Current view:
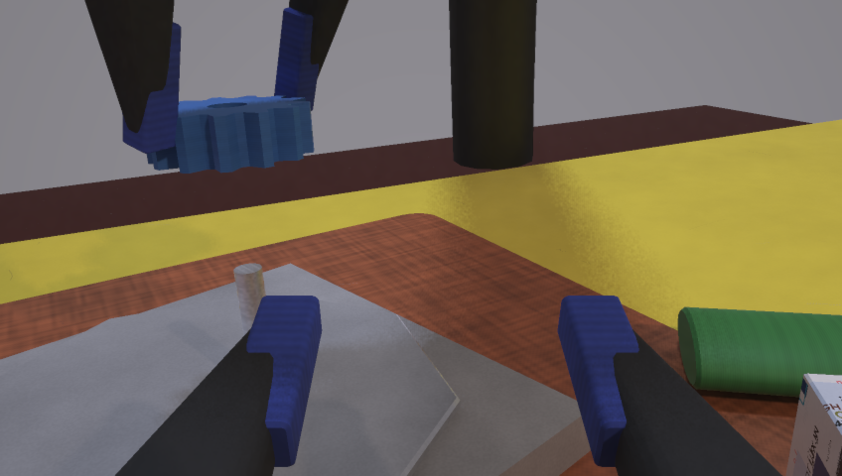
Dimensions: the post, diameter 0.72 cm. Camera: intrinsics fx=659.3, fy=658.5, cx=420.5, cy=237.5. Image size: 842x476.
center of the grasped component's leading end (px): (233, 155)
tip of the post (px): (247, 268)
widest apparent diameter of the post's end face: 29 px
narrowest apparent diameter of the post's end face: 10 px
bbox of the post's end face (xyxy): [233, 263, 261, 274]
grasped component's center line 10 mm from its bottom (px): (228, 114)
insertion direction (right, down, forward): [0.05, 0.94, 0.34]
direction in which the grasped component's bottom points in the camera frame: [0.03, 0.95, 0.32]
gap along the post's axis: 29.5 mm
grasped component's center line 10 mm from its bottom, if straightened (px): (227, 115)
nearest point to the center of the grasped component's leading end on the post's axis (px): (231, 157)
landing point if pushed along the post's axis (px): (249, 264)

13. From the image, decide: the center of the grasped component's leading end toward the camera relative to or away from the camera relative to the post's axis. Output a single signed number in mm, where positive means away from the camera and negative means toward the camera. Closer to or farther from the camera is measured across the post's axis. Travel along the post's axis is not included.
2.6

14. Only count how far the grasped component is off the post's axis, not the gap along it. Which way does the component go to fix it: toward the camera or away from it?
Toward the camera, 2.6 mm.

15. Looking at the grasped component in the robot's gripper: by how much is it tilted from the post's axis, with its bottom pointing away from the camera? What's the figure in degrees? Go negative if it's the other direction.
-1
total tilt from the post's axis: 2 deg
